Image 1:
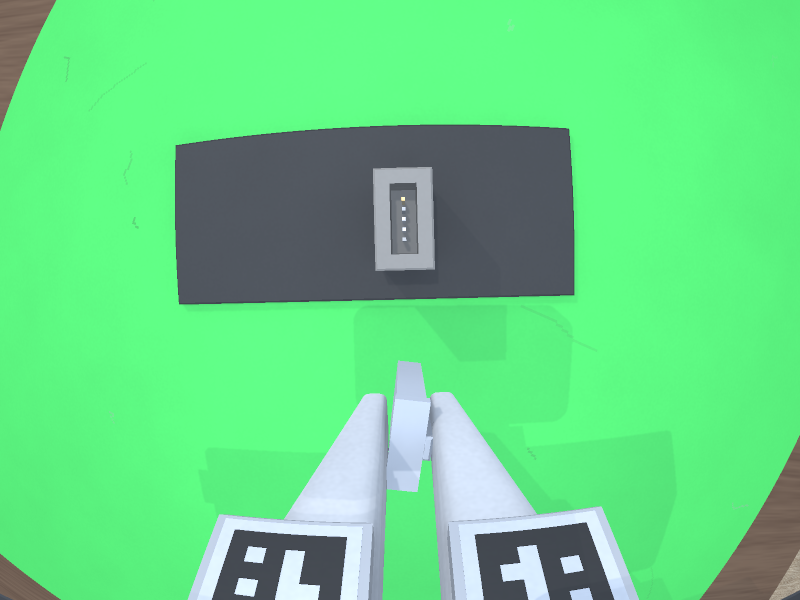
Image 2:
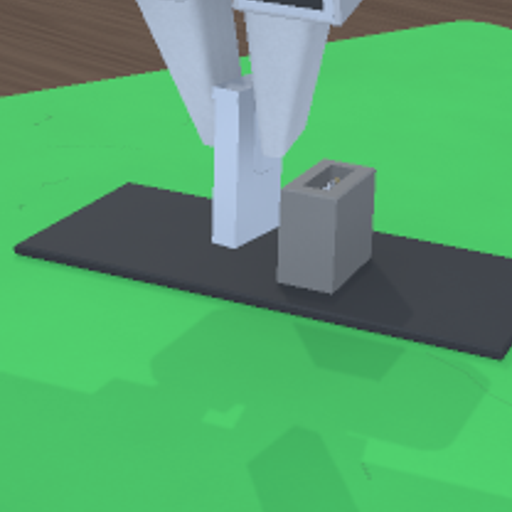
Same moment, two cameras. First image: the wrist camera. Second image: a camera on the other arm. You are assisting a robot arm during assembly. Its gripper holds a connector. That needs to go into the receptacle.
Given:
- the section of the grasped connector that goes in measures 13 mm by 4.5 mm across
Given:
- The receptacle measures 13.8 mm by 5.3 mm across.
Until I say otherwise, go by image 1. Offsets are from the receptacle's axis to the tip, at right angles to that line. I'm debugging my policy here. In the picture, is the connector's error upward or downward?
Downward

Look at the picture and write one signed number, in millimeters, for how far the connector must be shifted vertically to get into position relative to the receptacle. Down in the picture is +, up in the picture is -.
-34 mm

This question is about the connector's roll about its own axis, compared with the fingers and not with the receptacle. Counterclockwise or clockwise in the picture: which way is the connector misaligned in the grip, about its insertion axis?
clockwise

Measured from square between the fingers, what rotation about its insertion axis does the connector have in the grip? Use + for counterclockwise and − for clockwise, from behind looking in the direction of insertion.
-8°

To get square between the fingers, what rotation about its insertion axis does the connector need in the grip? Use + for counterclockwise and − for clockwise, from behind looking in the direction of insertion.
8°

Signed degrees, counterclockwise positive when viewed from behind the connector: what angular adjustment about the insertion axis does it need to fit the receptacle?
+8

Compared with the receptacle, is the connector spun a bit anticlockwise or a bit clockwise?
clockwise

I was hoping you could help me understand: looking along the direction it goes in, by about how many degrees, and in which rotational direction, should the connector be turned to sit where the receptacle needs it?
8° counterclockwise
